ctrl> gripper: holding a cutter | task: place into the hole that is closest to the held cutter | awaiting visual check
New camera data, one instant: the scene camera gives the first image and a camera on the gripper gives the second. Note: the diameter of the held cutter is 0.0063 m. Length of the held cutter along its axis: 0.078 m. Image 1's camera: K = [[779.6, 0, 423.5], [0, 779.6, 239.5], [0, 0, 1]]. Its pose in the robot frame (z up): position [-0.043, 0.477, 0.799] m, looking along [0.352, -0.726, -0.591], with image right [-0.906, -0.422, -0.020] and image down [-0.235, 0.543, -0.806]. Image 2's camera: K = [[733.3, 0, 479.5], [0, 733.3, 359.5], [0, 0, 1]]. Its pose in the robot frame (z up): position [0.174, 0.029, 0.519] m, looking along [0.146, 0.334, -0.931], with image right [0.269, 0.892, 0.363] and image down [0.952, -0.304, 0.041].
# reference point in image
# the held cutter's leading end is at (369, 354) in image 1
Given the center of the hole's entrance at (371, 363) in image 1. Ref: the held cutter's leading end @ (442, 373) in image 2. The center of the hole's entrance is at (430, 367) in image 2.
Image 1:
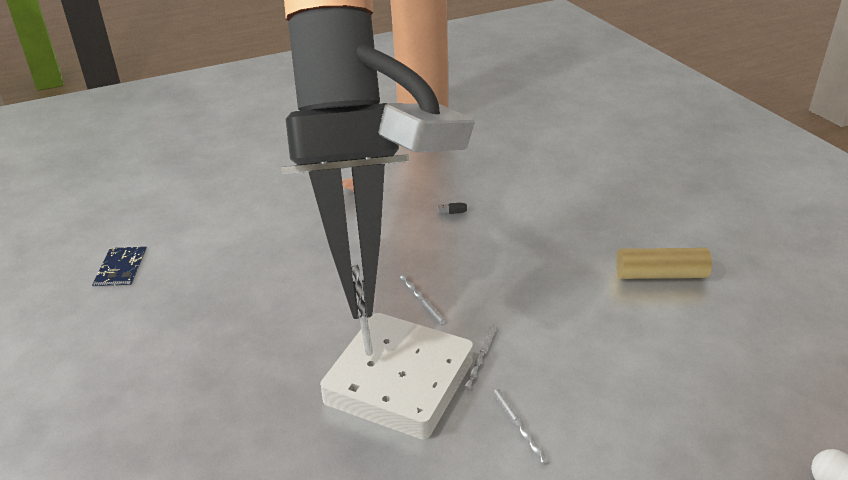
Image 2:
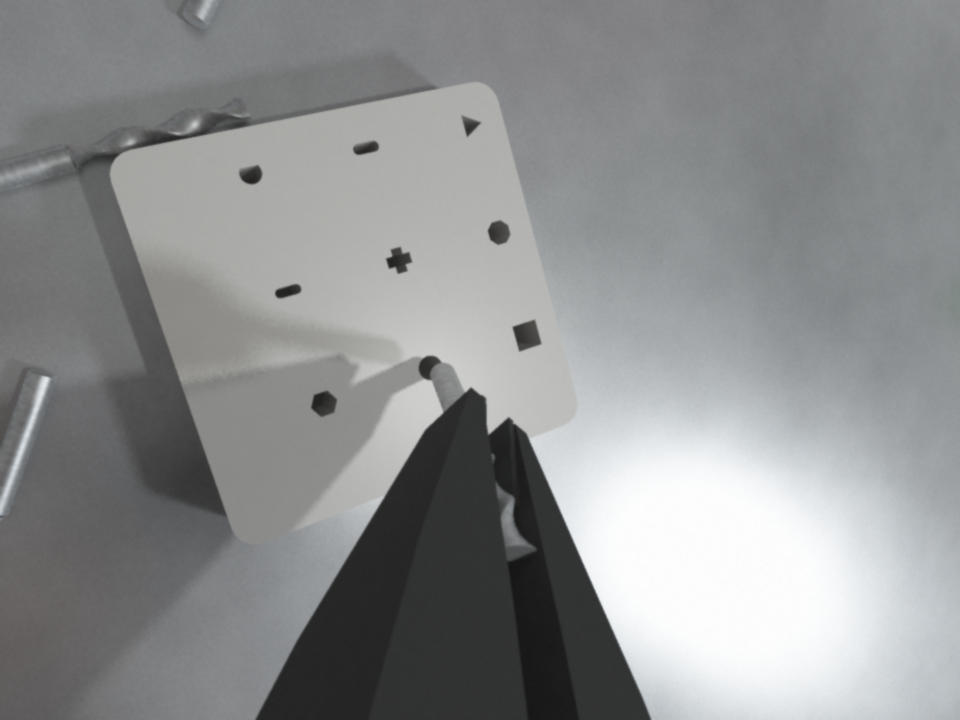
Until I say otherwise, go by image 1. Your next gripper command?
Tilt the cutter's rear end 4° right and 19° toward the camera, pivoting on its leading end. Move the cutter 1 mm right and 1 mm toward the camera. Then guide it straight in.
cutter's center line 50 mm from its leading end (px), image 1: (360, 298)
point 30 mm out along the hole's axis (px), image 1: (368, 337)
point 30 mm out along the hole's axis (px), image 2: (470, 374)
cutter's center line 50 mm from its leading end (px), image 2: (481, 466)
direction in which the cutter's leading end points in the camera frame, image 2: [-0.19, -0.33, 0.92]
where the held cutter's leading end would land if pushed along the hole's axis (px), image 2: (430, 371)
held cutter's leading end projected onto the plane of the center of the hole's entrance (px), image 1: (370, 363)
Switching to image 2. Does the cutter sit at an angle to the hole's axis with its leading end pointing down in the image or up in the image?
up
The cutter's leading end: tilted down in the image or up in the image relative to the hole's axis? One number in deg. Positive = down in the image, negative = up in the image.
-18
